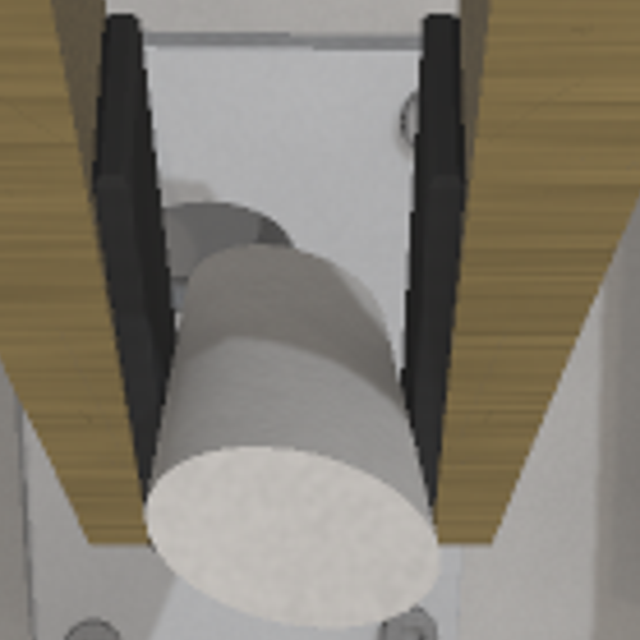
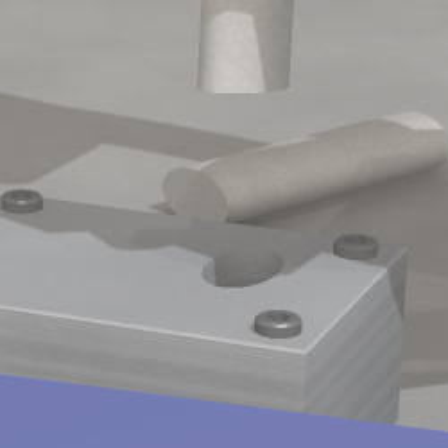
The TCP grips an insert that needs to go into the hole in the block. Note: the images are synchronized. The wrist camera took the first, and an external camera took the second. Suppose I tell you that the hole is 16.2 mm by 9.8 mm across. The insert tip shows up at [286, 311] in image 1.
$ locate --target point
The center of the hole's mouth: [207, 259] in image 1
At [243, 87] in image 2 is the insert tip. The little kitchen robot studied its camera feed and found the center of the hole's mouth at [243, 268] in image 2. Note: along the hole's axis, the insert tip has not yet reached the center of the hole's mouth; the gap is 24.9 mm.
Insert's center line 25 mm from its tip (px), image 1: [289, 401]
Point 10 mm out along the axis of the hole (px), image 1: [222, 279]
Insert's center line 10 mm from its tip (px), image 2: [247, 7]
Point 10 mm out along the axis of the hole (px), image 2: [245, 194]
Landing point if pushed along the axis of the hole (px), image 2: [237, 274]
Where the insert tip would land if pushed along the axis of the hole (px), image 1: [238, 257]
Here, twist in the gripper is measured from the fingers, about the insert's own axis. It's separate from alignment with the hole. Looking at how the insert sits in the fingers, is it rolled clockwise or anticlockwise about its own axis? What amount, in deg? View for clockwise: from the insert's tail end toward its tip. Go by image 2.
Clockwise, 15.0 degrees
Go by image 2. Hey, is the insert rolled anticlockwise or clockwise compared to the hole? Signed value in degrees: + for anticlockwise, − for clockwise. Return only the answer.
-13.3
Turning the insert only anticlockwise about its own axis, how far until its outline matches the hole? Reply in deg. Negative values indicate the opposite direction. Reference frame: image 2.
13.3
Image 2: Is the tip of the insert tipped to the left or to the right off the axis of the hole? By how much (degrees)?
Left, 1.0 degrees
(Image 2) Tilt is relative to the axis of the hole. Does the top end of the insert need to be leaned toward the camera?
Yes
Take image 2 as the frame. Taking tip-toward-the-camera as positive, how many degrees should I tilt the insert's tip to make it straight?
-9.6 degrees
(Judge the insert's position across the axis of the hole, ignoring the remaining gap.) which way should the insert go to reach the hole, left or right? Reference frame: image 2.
right
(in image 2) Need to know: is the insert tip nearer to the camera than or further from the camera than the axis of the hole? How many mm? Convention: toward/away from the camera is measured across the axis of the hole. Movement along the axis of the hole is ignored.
Nearer, 2.8 mm
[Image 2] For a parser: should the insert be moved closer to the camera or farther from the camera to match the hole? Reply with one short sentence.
It should be moved farther from the camera.
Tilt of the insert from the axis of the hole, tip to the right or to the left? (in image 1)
Right
